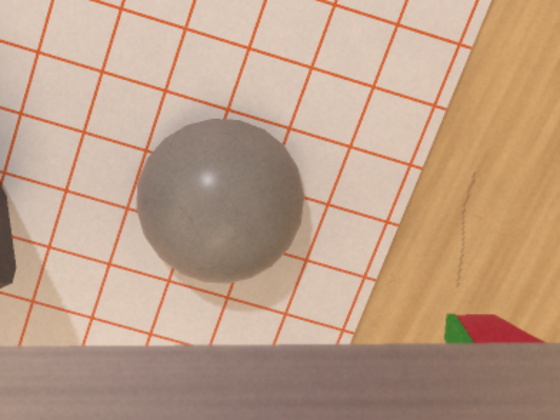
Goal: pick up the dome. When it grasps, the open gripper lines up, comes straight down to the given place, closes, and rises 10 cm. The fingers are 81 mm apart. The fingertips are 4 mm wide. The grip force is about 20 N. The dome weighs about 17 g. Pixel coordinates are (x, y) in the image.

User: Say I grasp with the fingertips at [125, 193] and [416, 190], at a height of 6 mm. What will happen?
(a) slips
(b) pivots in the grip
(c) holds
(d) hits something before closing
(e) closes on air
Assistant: c
